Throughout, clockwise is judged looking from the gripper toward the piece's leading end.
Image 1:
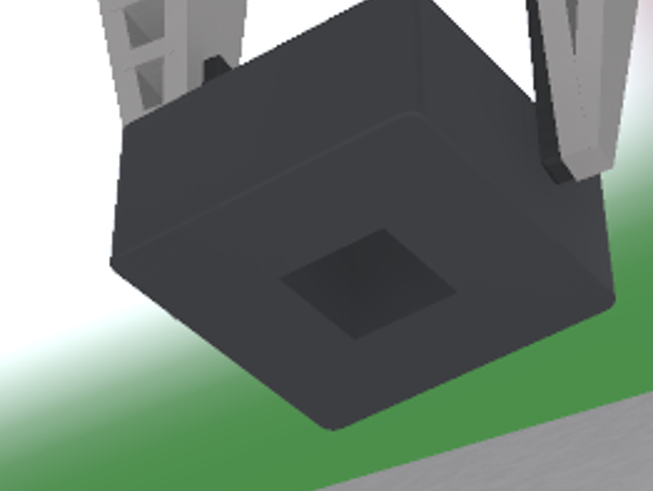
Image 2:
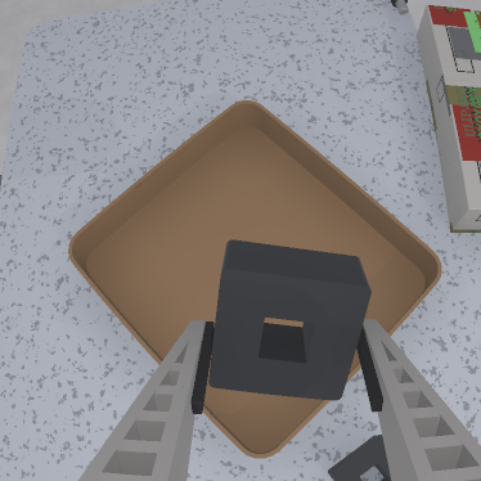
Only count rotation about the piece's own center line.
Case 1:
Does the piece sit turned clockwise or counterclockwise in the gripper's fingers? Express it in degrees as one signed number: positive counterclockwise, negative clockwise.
-9
